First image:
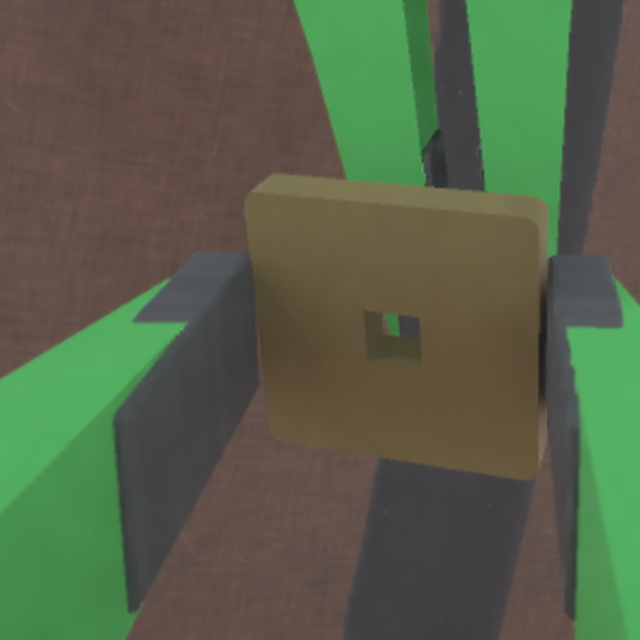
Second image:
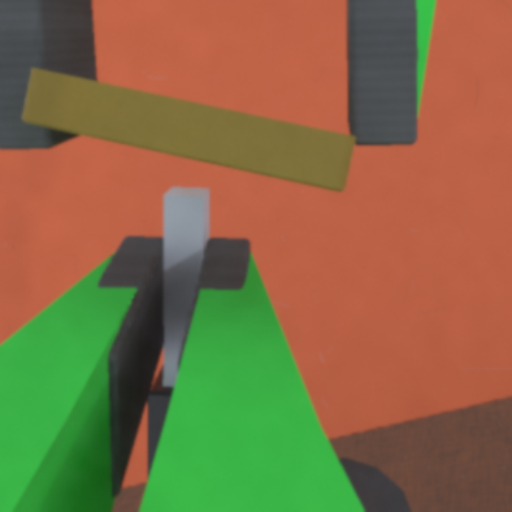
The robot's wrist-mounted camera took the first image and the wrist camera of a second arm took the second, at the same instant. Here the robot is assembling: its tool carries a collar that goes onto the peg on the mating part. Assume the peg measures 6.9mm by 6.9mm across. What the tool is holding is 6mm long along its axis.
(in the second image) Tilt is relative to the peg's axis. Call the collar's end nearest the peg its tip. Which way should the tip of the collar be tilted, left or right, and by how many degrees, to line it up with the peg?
Right, 11 degrees

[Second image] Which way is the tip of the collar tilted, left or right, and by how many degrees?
Left, 11 degrees

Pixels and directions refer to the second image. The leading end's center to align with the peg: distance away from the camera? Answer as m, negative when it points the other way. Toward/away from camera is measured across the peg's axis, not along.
0.0250

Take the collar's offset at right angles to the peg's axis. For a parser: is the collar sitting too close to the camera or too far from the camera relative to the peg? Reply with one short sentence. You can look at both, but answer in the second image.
It is too close to the camera.

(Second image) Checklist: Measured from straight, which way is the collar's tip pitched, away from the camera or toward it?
The tip is pitched 5° toward the camera.

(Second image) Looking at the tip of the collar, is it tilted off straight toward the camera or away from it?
Toward

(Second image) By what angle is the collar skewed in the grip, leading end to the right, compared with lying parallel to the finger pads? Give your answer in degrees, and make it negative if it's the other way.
-13

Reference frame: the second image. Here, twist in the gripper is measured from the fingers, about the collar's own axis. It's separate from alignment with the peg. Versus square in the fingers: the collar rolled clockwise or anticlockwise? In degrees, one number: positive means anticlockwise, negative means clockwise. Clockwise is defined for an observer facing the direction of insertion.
1

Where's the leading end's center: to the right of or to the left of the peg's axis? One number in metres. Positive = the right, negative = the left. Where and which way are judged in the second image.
0.0027

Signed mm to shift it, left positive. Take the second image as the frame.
2.7 mm

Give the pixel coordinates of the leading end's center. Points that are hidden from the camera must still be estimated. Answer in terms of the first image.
(408, 313)

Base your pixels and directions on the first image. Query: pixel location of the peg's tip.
(473, 433)

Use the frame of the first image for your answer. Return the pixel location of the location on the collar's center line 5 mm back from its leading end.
(395, 334)

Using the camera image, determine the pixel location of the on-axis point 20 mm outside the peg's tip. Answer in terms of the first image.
(460, 520)

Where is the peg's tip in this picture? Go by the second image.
(187, 191)

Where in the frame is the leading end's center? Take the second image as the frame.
(205, 150)

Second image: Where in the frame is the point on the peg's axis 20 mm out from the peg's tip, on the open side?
(188, 77)

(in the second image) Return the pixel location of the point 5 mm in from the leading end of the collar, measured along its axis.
(213, 115)

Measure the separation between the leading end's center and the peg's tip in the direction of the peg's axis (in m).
0.0111 m

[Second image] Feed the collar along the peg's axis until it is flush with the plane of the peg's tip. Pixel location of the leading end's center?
(204, 230)

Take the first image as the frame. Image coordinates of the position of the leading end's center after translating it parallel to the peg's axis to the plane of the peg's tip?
(419, 280)

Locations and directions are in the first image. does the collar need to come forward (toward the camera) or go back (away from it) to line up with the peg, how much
back, 21.9 mm
